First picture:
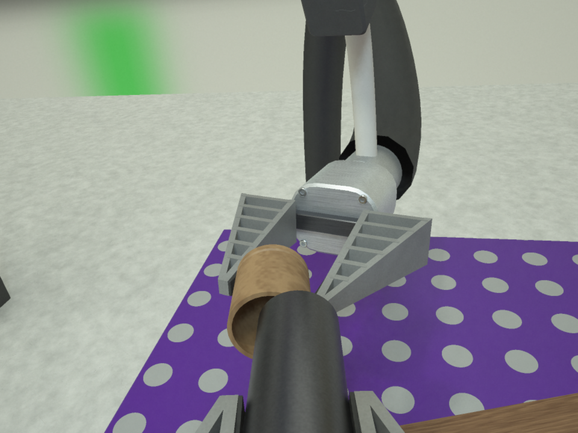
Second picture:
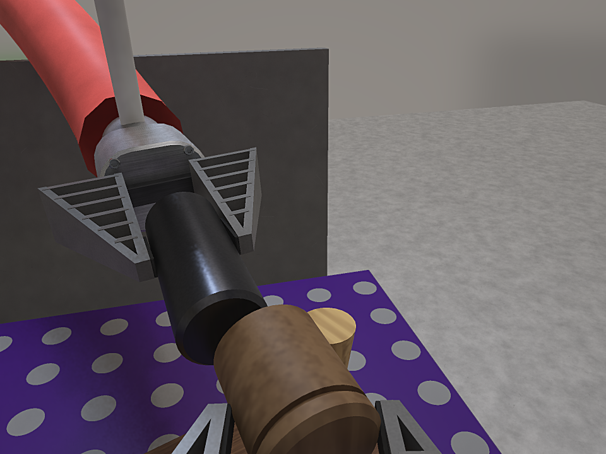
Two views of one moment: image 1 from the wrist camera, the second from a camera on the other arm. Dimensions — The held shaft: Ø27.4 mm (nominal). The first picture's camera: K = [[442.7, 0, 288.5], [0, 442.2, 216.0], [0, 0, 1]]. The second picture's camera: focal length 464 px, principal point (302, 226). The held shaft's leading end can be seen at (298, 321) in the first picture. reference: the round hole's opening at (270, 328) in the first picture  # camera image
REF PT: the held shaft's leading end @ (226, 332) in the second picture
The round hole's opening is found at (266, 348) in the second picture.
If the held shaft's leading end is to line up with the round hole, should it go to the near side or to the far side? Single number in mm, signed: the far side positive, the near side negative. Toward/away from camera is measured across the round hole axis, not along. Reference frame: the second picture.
+8.6

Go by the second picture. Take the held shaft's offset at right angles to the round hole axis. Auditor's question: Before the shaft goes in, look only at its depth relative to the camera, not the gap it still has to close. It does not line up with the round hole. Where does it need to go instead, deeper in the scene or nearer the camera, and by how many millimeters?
Deeper in the scene, 8.6 mm

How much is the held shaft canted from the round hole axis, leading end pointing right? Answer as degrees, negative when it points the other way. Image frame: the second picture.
-2

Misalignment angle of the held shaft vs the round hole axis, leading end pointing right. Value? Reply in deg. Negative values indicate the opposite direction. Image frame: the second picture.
-2

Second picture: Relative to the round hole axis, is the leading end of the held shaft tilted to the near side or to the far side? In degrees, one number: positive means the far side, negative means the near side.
-1

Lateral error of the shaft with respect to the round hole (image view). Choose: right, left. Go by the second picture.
Left

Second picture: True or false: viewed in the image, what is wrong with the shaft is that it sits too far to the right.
False
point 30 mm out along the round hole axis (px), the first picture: (267, 392)
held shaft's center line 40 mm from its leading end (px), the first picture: (297, 416)
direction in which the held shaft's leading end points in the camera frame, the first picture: [0.02, -0.41, 0.91]
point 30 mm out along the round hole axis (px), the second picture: (233, 288)
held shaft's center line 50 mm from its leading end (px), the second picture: (189, 242)
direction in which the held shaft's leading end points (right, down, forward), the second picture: [0.40, 0.48, -0.78]
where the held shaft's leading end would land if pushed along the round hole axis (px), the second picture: (231, 344)
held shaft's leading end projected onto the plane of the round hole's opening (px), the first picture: (297, 313)

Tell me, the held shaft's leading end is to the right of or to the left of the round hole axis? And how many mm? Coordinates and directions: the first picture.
right, 9.7 mm
